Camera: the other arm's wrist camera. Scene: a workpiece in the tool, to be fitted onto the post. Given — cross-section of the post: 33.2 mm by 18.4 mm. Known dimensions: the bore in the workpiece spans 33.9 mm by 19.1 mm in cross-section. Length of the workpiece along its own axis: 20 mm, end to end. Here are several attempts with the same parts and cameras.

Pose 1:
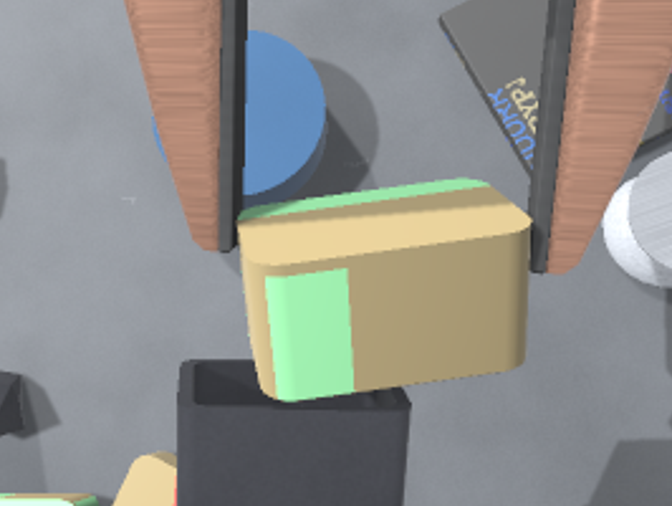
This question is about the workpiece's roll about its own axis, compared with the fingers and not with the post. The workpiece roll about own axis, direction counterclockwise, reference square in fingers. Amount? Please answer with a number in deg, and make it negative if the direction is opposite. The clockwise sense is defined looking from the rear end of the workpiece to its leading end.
+18
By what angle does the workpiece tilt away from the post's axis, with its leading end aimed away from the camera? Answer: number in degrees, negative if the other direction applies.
+10
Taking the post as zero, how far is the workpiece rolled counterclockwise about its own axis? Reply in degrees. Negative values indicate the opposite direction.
+3
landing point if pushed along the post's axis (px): (377, 386)

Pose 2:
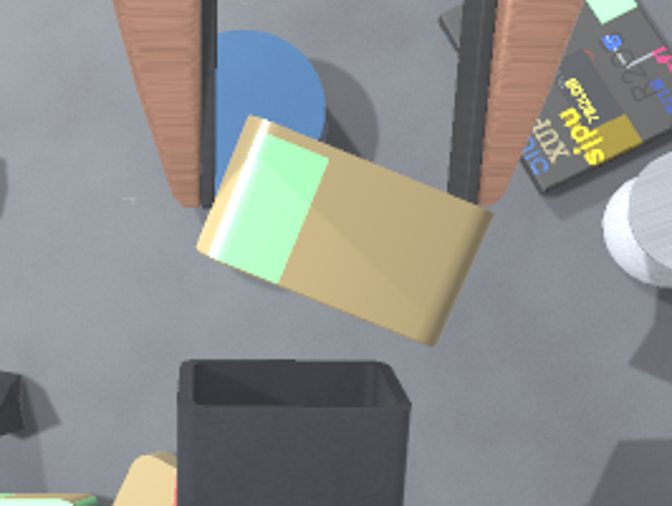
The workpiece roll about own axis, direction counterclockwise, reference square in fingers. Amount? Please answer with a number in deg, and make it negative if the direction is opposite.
-5
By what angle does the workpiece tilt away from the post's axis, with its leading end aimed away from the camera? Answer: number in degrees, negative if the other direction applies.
-10
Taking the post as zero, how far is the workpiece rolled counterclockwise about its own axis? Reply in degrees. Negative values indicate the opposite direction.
-2
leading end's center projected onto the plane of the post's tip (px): (307, 370)

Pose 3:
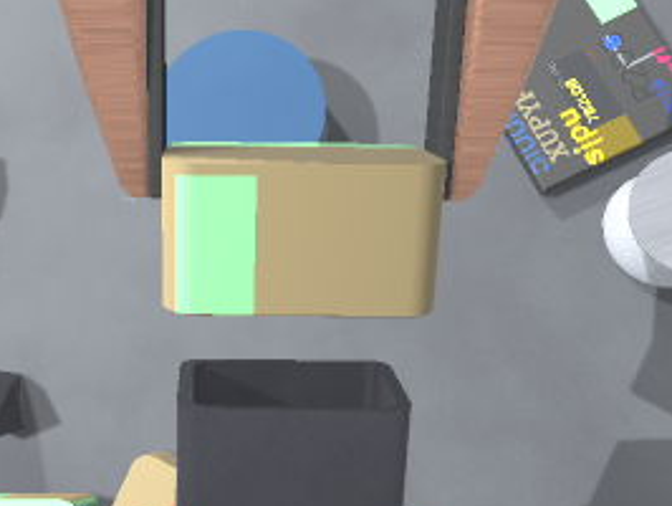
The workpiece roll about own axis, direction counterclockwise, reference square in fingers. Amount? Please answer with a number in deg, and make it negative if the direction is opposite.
0
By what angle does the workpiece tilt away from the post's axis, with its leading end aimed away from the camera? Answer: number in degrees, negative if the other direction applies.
0
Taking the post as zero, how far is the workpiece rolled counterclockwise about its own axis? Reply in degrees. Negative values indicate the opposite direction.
0
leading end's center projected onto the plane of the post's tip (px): (289, 383)

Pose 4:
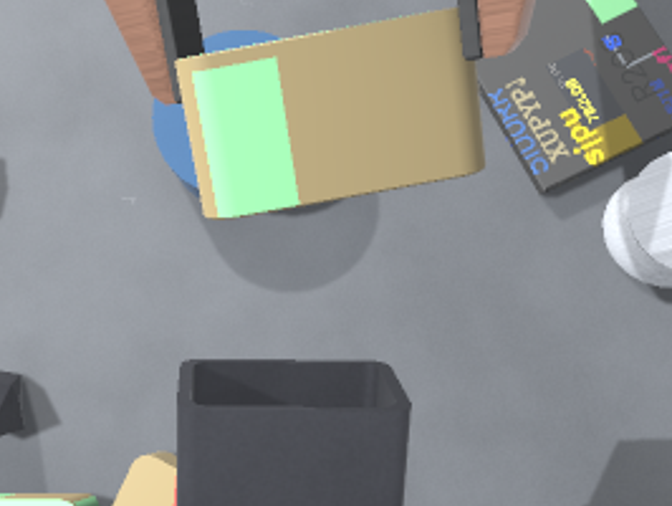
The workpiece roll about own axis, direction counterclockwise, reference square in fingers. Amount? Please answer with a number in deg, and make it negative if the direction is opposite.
+32
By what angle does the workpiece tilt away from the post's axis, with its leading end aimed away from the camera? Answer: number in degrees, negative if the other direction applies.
+1
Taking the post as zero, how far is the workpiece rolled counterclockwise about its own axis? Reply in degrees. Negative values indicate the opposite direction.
+1
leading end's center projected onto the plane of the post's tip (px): (325, 386)

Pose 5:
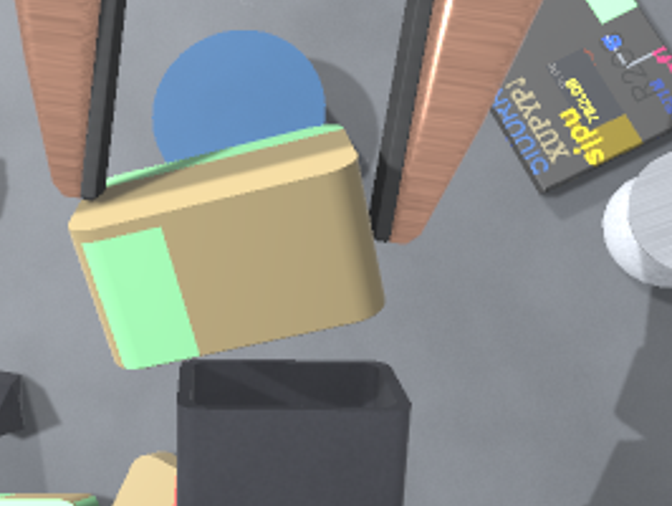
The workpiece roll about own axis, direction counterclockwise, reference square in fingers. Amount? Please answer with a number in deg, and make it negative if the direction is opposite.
+2
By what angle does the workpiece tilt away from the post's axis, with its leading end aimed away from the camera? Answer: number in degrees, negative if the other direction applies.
+9
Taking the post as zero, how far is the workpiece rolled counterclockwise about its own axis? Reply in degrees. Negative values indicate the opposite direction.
-3
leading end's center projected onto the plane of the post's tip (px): (245, 393)

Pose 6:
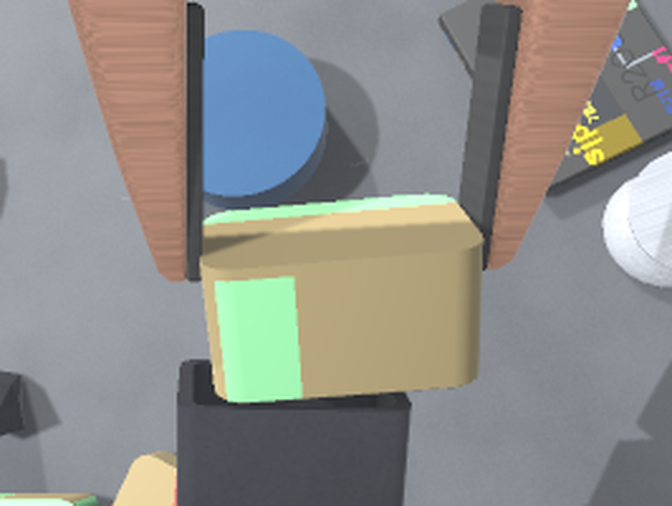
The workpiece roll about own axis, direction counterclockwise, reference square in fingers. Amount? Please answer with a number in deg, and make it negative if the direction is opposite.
-9
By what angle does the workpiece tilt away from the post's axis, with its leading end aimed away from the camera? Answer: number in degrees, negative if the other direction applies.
+9
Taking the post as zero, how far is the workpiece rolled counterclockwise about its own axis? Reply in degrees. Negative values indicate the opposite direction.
-2
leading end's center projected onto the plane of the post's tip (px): (337, 382)

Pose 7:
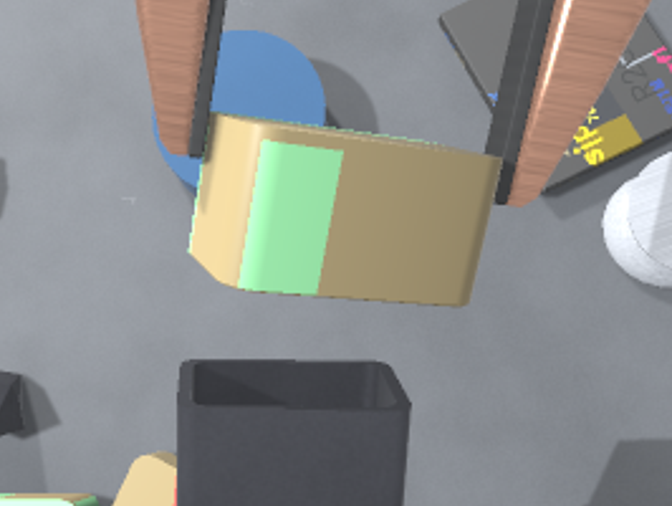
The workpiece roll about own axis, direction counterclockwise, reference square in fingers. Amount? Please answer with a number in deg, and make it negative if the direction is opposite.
+16
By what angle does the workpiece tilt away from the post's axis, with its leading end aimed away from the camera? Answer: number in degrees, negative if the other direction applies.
-3
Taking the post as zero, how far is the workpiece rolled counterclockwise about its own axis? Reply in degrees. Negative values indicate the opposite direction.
+16
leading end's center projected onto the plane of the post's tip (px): (320, 389)
